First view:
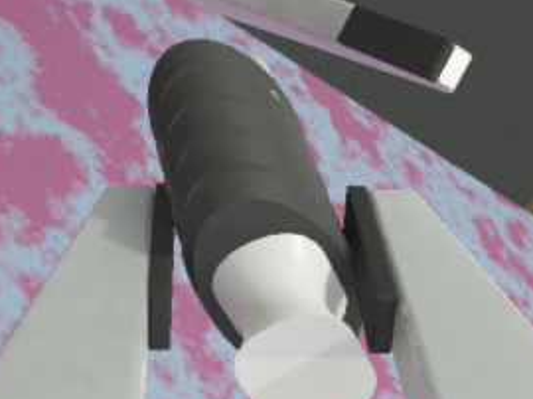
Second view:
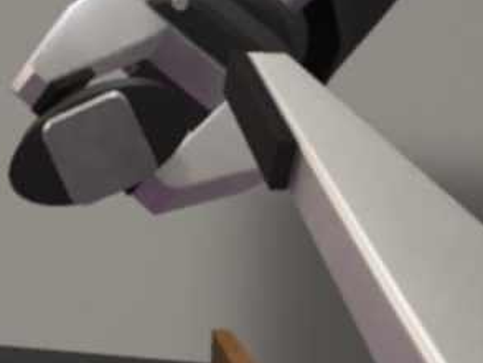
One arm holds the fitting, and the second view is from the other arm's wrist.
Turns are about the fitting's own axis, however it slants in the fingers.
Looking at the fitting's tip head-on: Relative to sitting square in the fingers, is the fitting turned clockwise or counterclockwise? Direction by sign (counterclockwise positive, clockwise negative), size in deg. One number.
-25

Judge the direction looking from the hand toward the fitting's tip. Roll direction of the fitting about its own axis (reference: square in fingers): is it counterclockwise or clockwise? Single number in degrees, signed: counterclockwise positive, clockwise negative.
25

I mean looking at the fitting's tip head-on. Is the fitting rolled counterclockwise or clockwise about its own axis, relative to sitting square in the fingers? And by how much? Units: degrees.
25 degrees clockwise

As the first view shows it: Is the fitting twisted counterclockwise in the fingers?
yes
